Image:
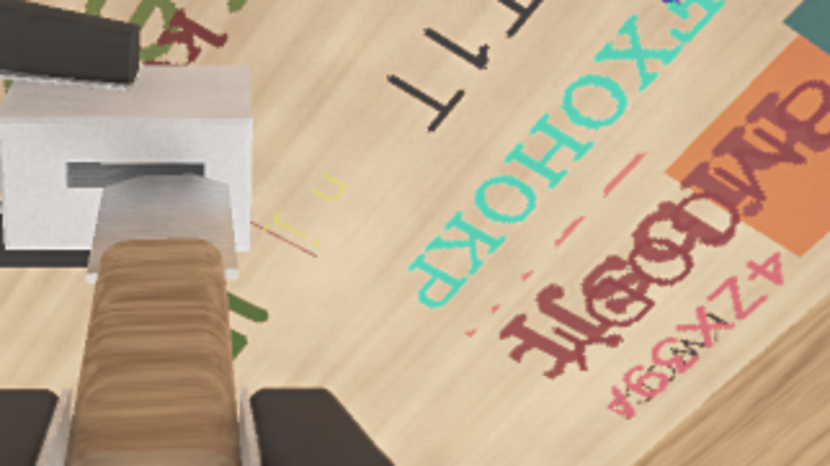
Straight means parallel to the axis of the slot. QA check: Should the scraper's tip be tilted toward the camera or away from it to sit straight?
The tip should be tilted 3.9° toward the camera.
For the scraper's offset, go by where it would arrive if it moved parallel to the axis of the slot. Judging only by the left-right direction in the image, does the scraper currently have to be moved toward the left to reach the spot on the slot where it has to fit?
Yes
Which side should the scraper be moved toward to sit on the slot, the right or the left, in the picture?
left
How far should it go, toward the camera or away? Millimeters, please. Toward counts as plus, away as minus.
-1.1 mm
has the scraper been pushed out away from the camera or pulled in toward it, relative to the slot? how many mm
pulled in toward the camera, 1.1 mm
